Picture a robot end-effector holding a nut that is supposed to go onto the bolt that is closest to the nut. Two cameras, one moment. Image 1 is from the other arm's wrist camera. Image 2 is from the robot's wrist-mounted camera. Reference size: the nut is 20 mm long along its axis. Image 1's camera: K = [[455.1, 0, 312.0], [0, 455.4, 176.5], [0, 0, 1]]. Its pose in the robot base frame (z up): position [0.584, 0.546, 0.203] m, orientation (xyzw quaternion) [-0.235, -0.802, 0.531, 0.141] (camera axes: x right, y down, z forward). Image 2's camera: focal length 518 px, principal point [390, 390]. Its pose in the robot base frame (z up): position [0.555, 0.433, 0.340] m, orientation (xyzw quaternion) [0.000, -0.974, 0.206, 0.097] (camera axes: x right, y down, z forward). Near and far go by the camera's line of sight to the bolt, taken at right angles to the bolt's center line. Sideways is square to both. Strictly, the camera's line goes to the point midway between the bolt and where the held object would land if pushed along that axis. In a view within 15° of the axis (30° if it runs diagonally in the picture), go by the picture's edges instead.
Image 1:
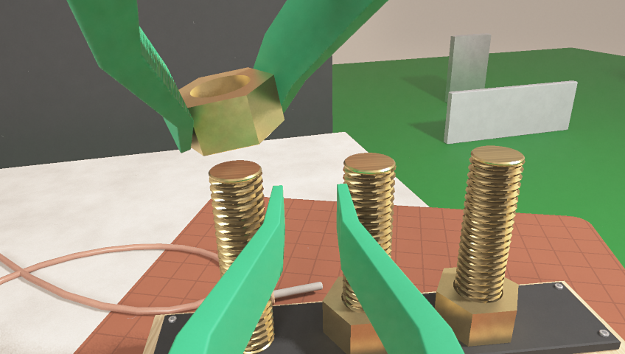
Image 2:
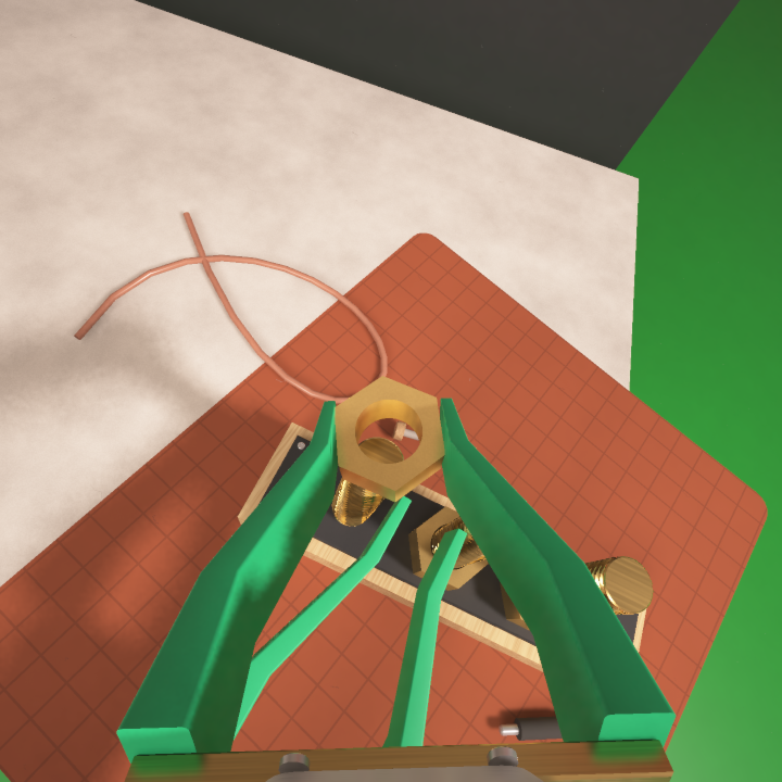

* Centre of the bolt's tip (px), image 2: [378, 462]
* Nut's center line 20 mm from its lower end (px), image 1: [220, 86]
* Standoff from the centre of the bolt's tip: 16.4 mm
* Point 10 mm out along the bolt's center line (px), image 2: [382, 455]
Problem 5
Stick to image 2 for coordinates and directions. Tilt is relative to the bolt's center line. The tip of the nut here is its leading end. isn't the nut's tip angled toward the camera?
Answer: no
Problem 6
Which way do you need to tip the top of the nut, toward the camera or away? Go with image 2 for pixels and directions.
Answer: away
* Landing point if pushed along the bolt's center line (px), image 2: [381, 458]
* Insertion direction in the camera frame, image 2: [-0.19, 0.40, 0.90]
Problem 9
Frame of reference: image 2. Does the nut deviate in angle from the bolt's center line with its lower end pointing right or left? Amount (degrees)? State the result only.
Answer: Right, 9°
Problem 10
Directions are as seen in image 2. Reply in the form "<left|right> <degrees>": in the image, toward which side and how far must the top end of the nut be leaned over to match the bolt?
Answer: right 9
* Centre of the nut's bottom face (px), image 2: [389, 447]
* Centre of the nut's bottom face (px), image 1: [233, 131]
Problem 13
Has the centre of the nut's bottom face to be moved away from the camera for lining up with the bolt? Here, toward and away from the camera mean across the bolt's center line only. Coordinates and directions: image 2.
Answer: No
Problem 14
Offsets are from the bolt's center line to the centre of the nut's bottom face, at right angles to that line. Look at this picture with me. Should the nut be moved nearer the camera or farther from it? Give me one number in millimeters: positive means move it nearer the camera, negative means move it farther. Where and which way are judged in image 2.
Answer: +2.2 mm
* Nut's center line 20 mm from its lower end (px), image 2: [388, 431]
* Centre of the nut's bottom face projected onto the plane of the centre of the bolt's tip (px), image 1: [237, 167]
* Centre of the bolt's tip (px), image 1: [235, 169]
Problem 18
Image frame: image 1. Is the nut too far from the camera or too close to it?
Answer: Too far from the camera, by 2.0 mm.
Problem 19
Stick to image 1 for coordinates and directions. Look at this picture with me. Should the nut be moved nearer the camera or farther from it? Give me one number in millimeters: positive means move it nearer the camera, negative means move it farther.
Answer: +2.0 mm
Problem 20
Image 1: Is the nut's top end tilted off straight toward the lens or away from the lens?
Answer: Toward the lens, 5 degrees.
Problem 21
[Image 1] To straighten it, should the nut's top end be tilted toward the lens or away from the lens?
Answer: Away from the lens, 5 degrees.
